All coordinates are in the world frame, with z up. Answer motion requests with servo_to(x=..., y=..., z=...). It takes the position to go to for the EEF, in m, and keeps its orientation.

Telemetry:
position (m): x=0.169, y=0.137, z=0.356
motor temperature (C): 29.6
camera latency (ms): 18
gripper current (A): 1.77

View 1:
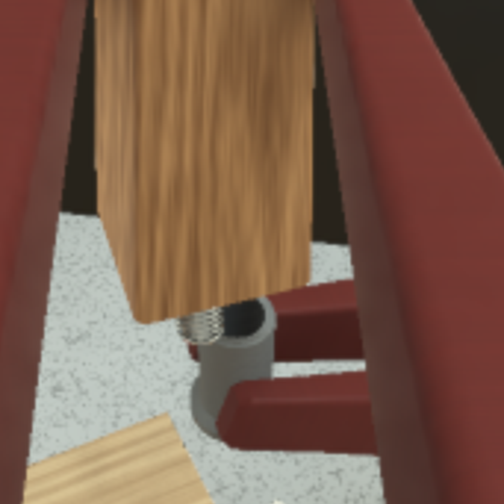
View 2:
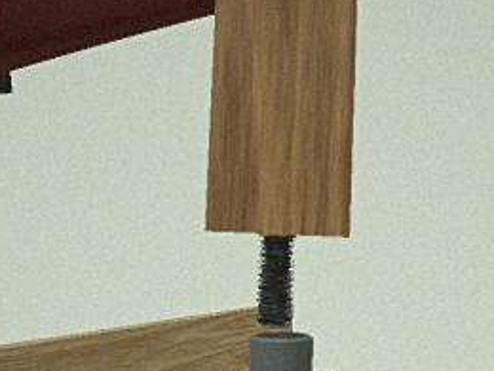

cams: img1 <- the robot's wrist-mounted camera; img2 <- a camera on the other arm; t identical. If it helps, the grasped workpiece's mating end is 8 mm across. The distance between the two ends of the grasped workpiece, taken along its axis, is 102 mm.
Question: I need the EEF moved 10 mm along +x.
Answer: servo_to(x=0.179, y=0.137, z=0.356)
